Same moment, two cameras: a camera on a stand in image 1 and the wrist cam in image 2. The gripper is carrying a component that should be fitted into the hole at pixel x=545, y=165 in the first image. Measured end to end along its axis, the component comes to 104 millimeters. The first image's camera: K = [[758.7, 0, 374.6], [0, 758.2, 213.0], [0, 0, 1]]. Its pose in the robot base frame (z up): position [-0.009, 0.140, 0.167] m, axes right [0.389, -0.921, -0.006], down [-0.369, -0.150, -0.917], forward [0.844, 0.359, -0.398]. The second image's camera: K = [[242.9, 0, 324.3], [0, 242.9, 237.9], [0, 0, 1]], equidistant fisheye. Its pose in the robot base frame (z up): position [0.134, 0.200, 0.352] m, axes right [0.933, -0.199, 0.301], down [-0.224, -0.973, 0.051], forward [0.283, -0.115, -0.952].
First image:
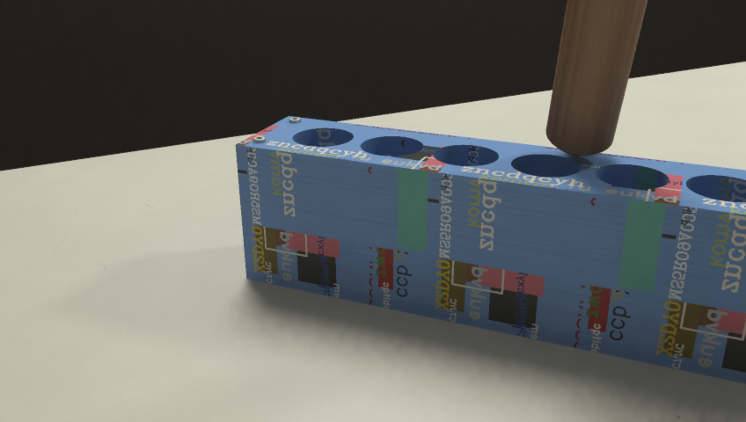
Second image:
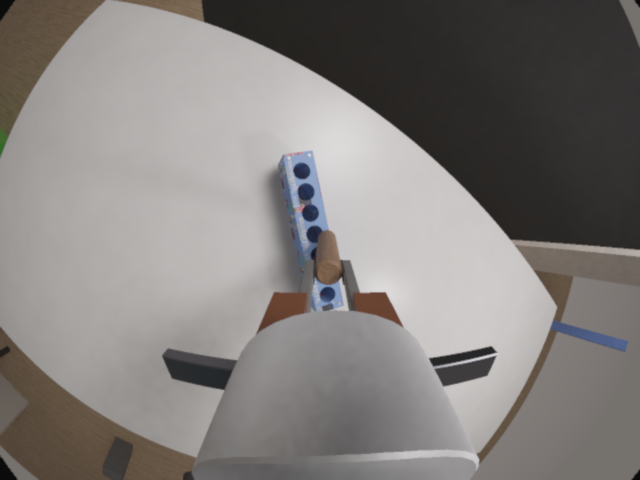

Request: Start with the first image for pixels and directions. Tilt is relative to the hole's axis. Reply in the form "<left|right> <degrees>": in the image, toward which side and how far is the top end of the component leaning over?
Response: right 4
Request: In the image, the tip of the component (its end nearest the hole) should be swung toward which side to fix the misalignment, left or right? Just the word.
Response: right
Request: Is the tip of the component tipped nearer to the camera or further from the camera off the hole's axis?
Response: further
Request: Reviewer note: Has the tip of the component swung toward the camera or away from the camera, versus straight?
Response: The tip has swung 20° away from the camera.
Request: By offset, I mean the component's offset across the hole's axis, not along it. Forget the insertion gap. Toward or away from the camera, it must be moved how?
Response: Toward the camera
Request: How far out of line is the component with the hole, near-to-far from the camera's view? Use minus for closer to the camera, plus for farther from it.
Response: +10.4 mm
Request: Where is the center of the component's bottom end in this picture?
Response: [578, 139]
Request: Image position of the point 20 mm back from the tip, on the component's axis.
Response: [589, 82]
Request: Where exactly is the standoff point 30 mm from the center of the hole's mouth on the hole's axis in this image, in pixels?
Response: [554, 62]
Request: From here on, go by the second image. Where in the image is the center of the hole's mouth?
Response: [314, 234]
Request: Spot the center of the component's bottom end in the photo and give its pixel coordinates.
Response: [327, 238]
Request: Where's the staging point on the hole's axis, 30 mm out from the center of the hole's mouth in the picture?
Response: [322, 235]
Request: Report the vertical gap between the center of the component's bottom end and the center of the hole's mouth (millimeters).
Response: 5.2
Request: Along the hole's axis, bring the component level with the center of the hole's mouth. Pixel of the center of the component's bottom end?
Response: [325, 238]
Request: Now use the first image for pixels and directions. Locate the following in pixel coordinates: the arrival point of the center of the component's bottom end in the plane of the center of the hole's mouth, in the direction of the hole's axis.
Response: [576, 156]
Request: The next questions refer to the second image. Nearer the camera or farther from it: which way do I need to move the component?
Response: Nearer the camera.
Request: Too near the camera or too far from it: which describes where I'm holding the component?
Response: Too far from it.
